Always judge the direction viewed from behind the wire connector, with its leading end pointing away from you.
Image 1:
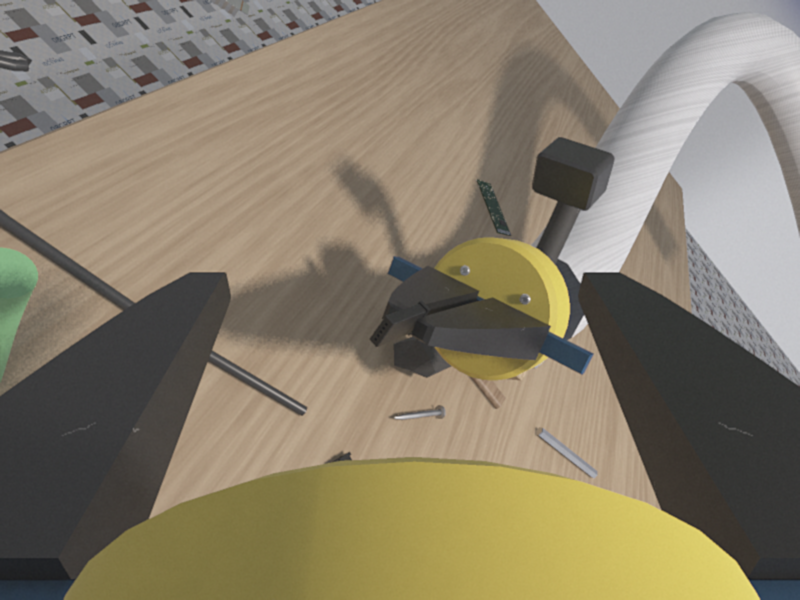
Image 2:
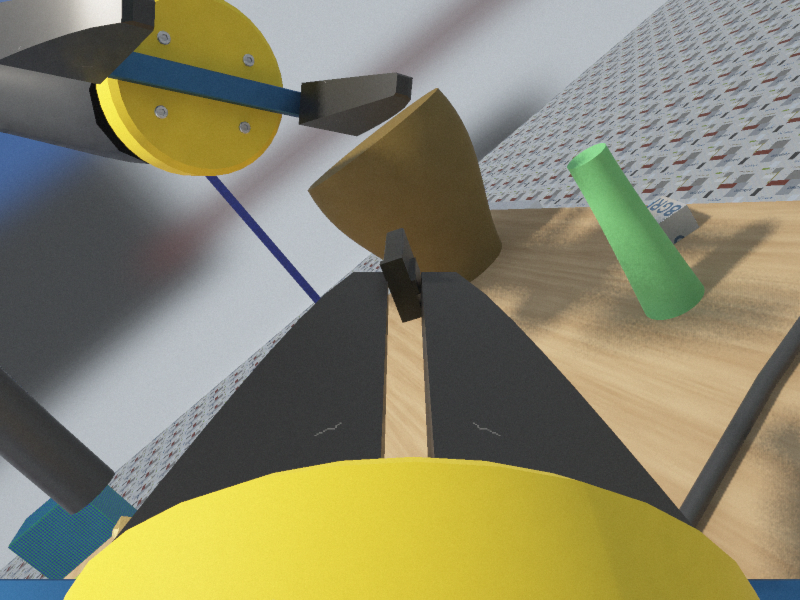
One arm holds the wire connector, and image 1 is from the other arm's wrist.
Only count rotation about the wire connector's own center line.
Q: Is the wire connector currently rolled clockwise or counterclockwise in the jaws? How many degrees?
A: 19 deg counterclockwise
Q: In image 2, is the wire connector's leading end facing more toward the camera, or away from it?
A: Away
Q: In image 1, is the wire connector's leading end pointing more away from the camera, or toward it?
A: Toward
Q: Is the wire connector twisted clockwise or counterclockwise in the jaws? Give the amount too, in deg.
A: 19 deg counterclockwise
